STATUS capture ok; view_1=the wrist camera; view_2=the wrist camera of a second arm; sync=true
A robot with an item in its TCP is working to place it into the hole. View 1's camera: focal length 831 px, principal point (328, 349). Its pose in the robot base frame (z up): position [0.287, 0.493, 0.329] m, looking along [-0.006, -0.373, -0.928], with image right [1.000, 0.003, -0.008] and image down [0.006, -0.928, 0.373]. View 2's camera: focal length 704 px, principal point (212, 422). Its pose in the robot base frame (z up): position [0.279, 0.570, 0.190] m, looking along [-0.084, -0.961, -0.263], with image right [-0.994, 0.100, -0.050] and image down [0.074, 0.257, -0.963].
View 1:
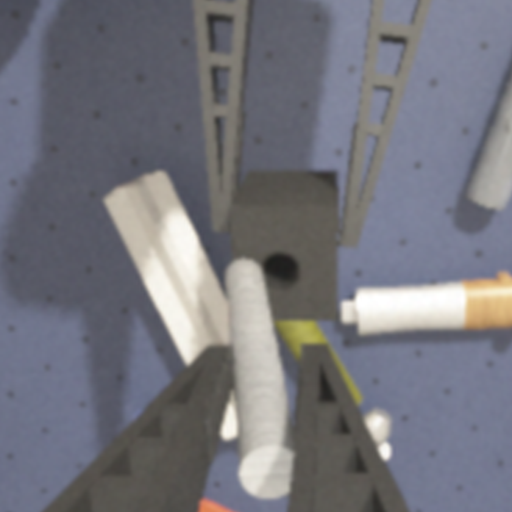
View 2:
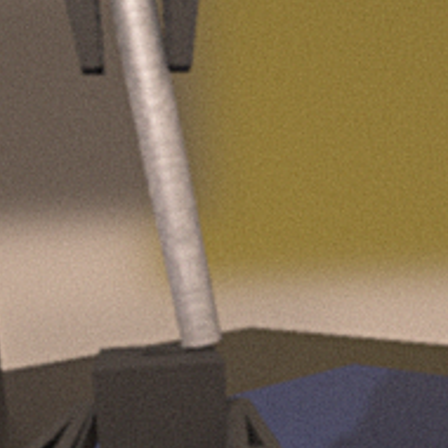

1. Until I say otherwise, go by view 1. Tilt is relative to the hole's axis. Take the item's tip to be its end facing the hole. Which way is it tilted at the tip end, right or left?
left
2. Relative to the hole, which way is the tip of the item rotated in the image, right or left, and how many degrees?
Left, 8.3 degrees
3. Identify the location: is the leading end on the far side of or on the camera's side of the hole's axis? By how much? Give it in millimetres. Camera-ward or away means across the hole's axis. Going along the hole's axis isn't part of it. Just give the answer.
far side, 2.5 mm
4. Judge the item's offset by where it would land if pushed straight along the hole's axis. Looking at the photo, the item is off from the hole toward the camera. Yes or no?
No
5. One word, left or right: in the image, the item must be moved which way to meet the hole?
right
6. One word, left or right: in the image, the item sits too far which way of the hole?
left
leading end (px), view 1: (243, 276)
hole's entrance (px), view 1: (279, 272)
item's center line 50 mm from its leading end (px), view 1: (258, 386)
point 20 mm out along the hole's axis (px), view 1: (272, 306)
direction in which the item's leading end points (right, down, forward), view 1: [-0.14, -0.40, 0.91]
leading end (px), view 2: (202, 342)
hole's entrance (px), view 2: (163, 351)
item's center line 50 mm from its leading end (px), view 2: (140, 39)
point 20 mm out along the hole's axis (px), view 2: (155, 235)
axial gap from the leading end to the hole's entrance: 1.2 mm
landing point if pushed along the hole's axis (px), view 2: (202, 348)
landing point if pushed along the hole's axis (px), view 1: (244, 275)
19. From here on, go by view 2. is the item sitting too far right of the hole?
yes
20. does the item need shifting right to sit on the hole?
no
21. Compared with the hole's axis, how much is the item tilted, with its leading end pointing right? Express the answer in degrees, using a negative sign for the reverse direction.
8.4
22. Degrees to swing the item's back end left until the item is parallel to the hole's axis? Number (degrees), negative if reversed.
-8.4
